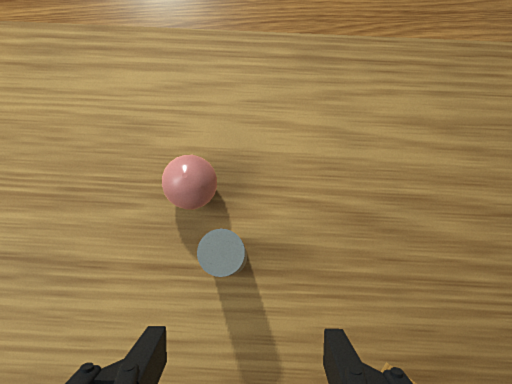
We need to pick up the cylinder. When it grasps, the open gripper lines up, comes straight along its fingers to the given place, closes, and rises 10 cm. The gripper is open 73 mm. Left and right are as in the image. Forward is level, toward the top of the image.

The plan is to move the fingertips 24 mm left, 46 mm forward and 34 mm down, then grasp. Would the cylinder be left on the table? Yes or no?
No

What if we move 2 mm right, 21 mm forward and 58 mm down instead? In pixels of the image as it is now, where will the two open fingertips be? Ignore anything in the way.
(193, 291) and (310, 292)

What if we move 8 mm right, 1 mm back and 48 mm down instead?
(199, 330) and (323, 332)
